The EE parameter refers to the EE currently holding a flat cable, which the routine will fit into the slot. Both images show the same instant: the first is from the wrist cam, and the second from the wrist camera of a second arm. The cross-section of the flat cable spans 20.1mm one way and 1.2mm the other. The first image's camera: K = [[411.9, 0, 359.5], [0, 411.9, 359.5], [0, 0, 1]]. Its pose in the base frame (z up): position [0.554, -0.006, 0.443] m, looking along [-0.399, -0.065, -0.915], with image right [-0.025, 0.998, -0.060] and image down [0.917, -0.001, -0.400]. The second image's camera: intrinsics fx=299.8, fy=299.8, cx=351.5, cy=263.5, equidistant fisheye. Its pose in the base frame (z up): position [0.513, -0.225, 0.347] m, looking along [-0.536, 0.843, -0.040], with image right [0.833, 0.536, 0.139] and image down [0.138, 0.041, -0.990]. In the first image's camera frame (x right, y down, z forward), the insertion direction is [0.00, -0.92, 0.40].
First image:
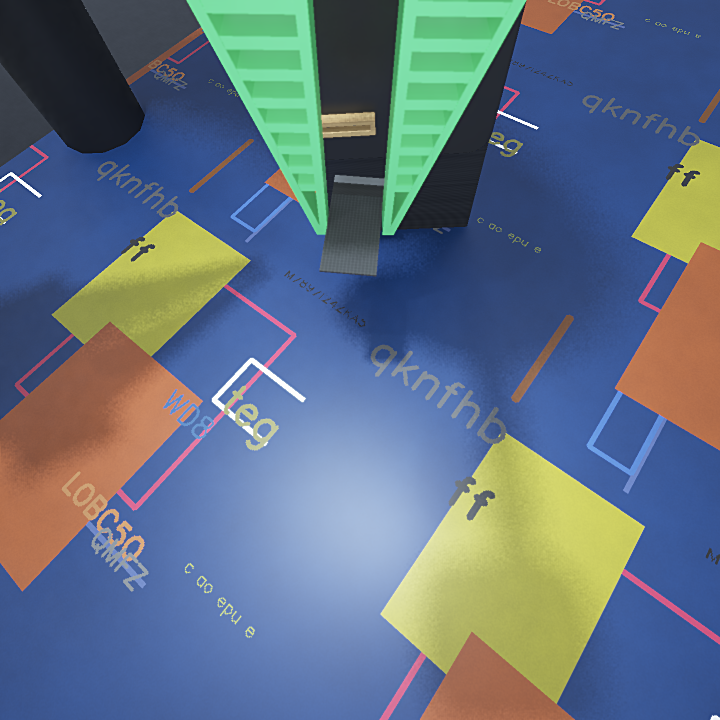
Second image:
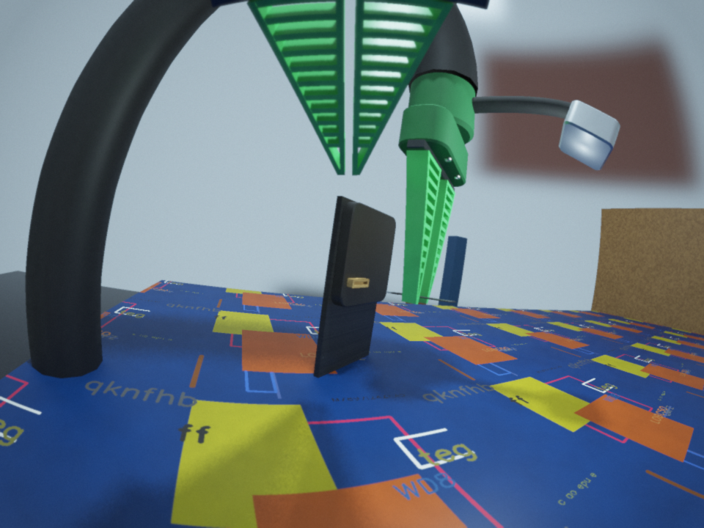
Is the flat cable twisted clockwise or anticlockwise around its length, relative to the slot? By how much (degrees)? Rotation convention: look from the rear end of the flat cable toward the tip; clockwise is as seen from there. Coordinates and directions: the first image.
clockwise, 4°
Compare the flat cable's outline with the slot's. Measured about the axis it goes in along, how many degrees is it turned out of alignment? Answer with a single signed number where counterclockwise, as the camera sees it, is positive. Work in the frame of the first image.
-4 degrees
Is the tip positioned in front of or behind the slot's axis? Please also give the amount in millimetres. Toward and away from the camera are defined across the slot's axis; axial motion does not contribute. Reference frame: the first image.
behind, 2.5 mm
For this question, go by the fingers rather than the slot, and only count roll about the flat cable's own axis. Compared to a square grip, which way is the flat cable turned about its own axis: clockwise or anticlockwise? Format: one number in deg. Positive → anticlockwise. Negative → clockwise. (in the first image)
0
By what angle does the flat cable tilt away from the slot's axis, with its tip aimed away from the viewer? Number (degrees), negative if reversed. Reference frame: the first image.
2
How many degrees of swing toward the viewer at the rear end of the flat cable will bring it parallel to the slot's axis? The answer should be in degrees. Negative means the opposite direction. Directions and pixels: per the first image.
-2
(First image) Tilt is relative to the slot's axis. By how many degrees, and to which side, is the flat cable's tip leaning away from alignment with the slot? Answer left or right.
5 degrees, right
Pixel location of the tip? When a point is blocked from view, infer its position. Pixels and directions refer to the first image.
(360, 178)
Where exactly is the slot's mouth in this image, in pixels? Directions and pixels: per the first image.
(344, 129)
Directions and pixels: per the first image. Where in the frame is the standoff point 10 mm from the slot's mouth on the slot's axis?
(344, 146)
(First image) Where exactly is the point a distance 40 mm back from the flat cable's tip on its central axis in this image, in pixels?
(350, 256)
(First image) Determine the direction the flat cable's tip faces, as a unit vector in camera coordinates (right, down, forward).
[0.09, -0.90, 0.43]
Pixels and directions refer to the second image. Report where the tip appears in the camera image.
(392, 292)
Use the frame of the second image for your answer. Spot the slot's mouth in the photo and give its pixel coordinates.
(361, 283)
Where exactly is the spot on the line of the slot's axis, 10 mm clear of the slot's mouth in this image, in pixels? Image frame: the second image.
(372, 285)
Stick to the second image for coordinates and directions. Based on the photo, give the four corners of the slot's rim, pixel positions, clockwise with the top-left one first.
(354, 282), (367, 281), (367, 284), (354, 285)
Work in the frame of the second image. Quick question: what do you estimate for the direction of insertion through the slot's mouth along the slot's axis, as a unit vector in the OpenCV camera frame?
[-0.85, -0.14, 0.51]
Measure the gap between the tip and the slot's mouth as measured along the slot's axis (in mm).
24.8 mm
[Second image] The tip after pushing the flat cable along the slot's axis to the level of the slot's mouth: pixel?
(364, 286)
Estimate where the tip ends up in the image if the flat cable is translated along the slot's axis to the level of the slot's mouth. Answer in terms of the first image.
(359, 135)
